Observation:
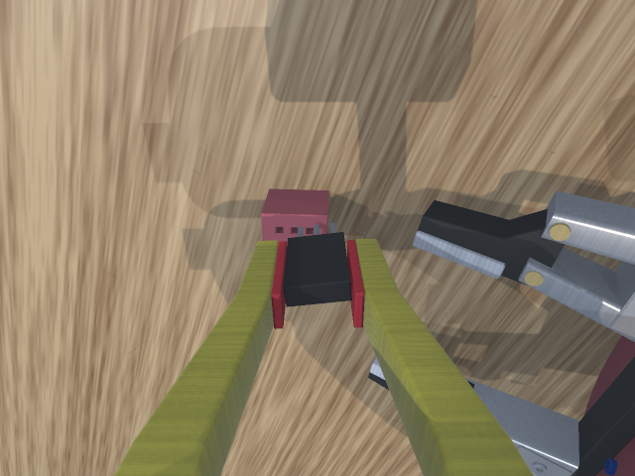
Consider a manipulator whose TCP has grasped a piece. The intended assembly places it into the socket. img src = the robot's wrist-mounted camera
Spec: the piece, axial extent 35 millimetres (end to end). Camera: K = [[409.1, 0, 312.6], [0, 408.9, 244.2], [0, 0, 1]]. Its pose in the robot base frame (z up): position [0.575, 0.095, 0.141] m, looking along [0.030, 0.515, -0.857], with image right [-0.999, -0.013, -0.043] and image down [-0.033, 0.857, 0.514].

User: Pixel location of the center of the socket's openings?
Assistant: (294, 231)

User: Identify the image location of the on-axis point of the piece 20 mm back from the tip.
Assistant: (317, 261)

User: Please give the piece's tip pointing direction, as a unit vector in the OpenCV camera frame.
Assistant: [0.00, -0.51, 0.86]

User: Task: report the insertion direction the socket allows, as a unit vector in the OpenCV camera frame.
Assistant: [0.04, -0.51, 0.86]

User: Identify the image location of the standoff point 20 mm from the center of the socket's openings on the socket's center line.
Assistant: (289, 263)

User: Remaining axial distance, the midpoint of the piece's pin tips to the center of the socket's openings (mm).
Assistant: 7 mm

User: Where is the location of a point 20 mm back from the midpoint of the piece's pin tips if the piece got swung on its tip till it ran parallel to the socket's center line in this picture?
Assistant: (314, 261)

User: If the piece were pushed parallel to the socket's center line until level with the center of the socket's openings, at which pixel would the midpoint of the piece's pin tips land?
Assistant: (317, 216)

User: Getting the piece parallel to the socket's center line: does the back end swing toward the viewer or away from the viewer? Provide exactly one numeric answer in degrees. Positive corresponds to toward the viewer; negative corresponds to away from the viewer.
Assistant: -1

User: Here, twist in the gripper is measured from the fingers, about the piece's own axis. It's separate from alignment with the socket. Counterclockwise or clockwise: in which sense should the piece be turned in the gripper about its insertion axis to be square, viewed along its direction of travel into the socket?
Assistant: Clockwise

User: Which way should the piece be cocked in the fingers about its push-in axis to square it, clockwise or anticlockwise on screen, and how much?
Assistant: clockwise, 6°

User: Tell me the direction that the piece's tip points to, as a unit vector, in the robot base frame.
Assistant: [0.04, 0.00, -1.00]

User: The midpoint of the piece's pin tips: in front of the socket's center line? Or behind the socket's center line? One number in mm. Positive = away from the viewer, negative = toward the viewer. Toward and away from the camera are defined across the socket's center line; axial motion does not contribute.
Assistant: -7

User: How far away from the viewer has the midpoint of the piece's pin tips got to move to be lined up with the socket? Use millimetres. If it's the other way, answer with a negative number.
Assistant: 7

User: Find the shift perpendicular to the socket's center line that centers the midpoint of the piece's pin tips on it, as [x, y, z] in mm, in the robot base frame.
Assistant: [7.5, 5.8, 0.0]

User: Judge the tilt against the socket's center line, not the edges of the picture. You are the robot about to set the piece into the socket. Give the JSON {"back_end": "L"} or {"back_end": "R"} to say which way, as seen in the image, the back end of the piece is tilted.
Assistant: {"back_end": "R"}

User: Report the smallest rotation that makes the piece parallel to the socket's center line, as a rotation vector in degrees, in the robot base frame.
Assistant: [0, 3, 0]

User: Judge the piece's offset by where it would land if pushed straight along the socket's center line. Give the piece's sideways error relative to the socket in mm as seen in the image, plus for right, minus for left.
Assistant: +7 mm

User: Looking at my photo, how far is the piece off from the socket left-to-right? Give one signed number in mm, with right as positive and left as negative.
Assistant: +7 mm

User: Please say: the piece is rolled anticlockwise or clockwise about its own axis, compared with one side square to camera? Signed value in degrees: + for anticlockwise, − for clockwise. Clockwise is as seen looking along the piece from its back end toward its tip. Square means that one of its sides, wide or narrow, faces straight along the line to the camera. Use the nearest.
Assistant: 6

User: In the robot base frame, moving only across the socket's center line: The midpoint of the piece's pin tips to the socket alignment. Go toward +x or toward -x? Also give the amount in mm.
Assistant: 8 mm +x

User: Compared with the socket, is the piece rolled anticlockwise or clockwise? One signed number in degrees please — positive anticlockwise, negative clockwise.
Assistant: 8
